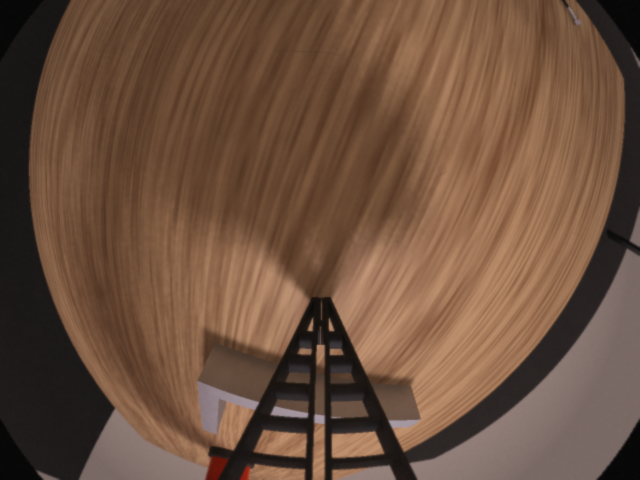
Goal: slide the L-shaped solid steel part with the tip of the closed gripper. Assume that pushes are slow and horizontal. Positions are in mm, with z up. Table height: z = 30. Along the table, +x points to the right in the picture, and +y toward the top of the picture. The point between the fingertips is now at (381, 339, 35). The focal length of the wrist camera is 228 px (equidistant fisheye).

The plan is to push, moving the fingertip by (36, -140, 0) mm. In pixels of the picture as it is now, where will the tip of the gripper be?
(359, 415)

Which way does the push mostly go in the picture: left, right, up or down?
down

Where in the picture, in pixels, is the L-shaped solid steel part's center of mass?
(274, 402)

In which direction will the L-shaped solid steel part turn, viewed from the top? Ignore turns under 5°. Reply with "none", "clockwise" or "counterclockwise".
clockwise
